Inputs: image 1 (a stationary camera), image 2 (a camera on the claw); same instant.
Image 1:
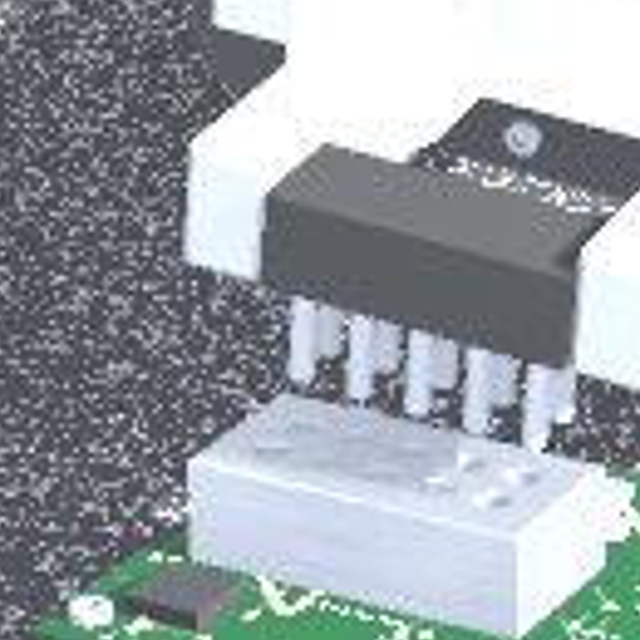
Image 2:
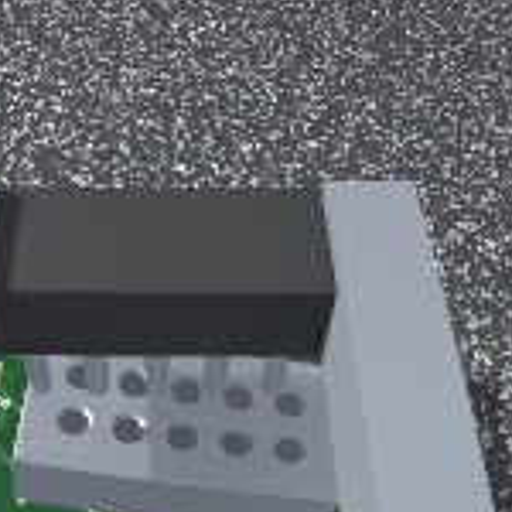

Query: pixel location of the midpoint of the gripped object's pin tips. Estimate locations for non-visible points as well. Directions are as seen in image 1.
(429, 396)

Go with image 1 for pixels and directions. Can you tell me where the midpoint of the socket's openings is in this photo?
(396, 462)

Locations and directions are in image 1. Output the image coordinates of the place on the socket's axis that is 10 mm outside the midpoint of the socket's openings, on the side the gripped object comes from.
(395, 390)

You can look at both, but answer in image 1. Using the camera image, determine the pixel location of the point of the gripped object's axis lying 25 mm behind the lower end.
(444, 217)

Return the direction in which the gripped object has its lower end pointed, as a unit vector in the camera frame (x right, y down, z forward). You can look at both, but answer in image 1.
[-0.08, 0.84, 0.54]

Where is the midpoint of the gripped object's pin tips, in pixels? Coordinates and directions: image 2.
(156, 363)

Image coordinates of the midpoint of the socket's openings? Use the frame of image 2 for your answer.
(185, 412)

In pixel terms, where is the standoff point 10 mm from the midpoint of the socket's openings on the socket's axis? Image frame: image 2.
(194, 377)

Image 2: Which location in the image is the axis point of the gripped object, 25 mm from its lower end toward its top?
(157, 243)

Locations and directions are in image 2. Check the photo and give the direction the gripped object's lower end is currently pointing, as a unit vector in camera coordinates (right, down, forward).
[-0.01, 0.73, 0.68]

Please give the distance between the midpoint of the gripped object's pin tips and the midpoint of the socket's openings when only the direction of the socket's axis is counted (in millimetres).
11 mm

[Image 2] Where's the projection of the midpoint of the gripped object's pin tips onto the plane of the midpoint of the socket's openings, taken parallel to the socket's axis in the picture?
(148, 401)

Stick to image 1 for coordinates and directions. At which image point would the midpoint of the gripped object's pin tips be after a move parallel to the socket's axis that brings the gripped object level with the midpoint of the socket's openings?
(430, 474)

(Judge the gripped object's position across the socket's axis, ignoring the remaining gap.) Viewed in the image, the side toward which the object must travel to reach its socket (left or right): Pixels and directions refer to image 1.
Left

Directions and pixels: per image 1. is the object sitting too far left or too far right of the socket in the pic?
too far right

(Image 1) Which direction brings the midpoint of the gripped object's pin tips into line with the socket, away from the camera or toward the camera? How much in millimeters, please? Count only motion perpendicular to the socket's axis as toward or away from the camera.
away, 4 mm

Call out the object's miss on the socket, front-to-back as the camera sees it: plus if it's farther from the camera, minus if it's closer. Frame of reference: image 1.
-4 mm

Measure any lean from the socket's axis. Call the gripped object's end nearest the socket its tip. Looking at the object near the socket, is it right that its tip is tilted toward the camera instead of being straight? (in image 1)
No

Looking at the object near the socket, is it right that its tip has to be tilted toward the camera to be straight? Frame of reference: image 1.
Yes

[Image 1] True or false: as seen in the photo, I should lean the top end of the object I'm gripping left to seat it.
True

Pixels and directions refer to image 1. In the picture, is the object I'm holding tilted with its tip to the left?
Yes

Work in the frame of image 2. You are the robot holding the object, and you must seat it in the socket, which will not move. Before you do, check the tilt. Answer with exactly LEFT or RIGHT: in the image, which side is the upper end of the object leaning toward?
LEFT

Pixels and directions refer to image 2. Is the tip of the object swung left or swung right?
It's swung right.
